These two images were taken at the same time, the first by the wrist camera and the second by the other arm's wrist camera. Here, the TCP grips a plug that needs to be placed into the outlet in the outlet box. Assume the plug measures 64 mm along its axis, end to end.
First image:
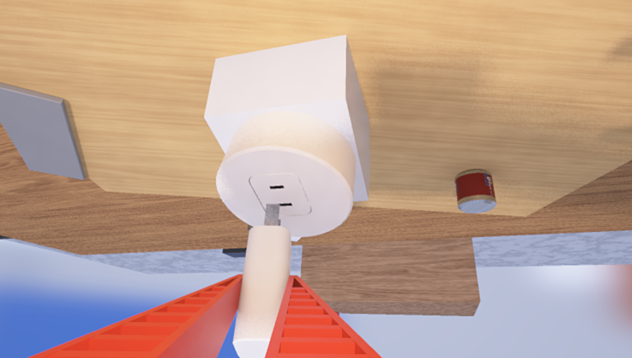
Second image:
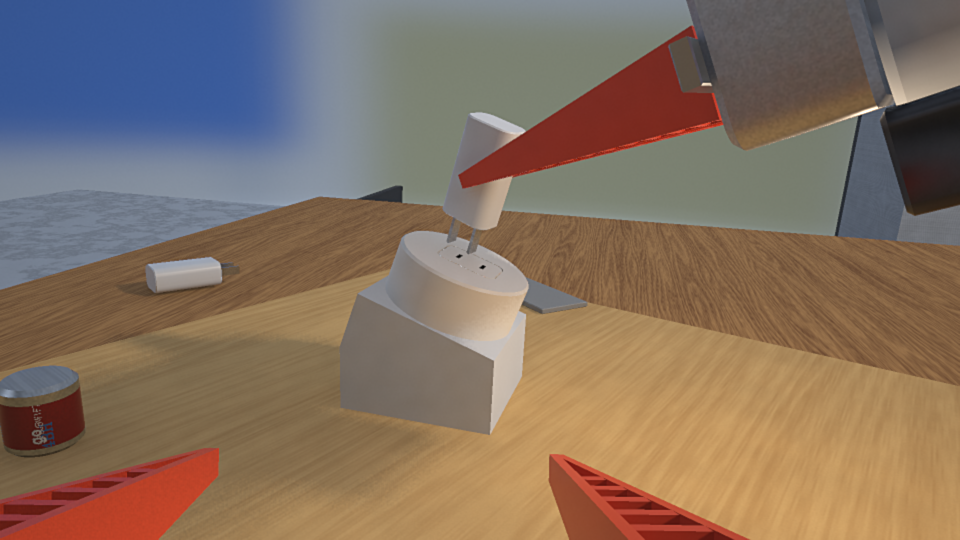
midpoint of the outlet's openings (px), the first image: [281, 196]
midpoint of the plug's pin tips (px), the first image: [273, 212]
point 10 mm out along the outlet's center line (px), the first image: [276, 213]
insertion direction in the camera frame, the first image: [0.13, -0.73, 0.67]
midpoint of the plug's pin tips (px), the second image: [460, 247]
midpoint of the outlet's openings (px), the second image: [470, 261]
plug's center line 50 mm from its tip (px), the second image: [489, 151]
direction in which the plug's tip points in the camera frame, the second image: [-0.27, 0.86, 0.43]
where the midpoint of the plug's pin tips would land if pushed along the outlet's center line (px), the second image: [459, 251]
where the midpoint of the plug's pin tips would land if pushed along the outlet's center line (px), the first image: [274, 208]
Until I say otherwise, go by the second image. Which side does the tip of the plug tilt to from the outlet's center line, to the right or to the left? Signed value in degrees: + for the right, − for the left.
4
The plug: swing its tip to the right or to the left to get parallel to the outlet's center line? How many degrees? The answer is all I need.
left, 4°
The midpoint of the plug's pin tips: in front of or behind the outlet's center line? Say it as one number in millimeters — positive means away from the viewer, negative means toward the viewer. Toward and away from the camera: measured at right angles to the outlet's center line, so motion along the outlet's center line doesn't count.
7.6
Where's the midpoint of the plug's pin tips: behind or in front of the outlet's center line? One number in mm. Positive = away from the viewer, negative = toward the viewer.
7.6
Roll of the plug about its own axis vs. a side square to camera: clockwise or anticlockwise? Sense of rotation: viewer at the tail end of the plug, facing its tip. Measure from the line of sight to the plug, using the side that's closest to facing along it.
clockwise
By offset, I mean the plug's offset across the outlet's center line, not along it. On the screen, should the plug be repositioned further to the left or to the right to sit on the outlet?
It should be repositioned further to the right.
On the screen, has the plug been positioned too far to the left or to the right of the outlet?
It has been positioned too far to the left.
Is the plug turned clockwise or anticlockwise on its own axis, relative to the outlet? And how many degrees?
clockwise, 16°
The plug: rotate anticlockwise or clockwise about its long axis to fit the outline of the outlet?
anticlockwise
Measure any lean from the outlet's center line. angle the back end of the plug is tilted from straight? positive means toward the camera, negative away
+6°
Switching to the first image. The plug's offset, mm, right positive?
-1.4 mm
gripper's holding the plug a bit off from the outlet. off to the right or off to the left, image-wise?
to the left
